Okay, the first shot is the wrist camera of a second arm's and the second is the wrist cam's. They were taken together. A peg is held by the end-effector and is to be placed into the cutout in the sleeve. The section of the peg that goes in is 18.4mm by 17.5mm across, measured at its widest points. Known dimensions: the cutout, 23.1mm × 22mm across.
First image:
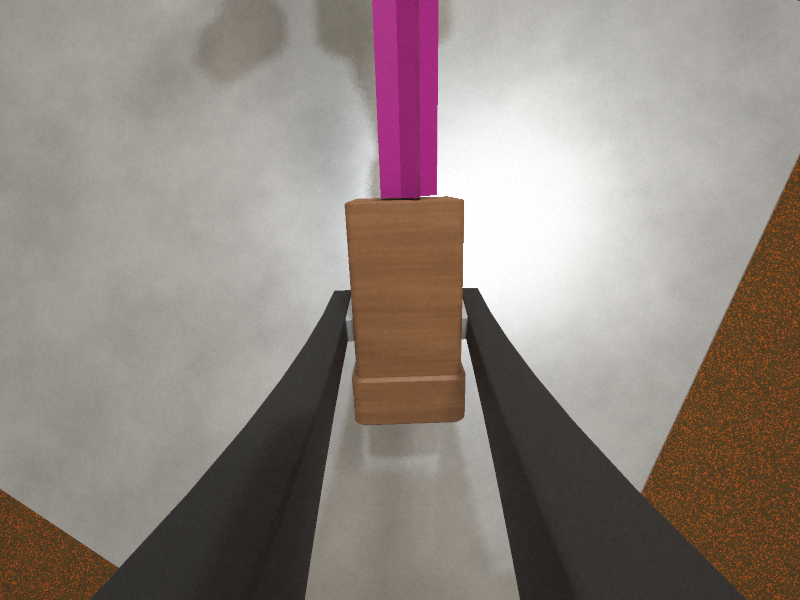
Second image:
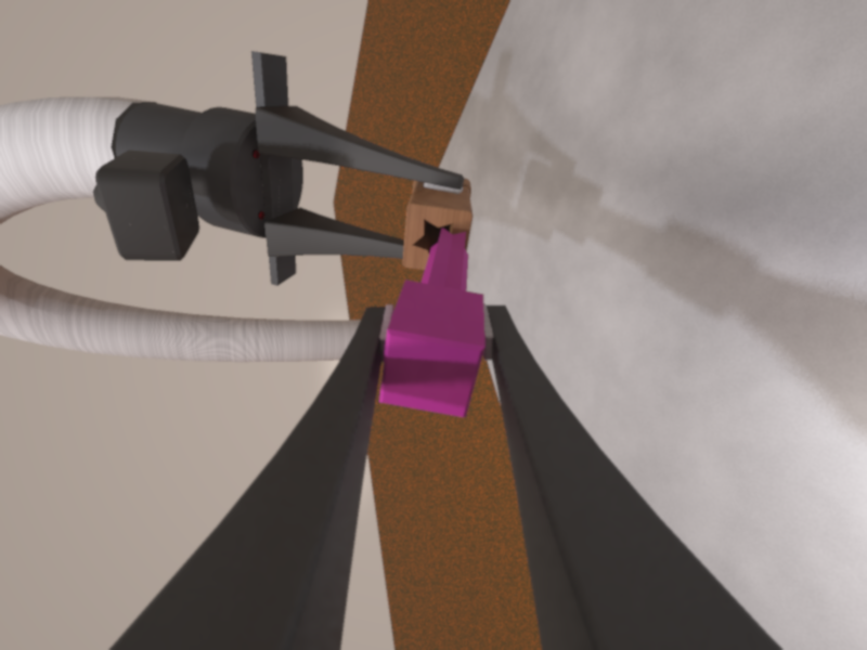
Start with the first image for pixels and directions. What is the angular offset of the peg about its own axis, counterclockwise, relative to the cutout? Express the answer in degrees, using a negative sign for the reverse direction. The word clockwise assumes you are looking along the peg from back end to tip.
-2
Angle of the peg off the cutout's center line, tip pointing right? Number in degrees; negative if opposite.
0
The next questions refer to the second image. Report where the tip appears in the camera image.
(451, 245)
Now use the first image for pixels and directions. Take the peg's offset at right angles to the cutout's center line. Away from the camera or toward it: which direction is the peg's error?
Away from the camera.
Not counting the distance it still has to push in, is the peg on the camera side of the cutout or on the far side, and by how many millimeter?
On the far side, 7 mm.
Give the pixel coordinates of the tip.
(406, 195)
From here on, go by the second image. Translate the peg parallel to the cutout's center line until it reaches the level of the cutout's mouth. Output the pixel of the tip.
(451, 244)
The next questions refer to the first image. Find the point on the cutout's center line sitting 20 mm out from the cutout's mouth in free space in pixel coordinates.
(401, 126)
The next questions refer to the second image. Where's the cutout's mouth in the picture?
(436, 240)
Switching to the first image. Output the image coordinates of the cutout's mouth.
(403, 199)
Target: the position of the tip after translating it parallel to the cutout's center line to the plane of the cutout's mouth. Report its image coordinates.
(406, 198)
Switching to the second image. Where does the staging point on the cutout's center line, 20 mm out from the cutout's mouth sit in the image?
(434, 256)
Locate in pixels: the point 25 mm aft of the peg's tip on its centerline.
(447, 265)
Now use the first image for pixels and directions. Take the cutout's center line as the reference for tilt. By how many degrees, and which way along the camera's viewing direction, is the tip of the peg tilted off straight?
3° away from the camera
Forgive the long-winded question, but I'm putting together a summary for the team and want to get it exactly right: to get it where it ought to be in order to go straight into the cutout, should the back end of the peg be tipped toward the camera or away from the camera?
Away
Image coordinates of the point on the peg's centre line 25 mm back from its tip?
(404, 108)
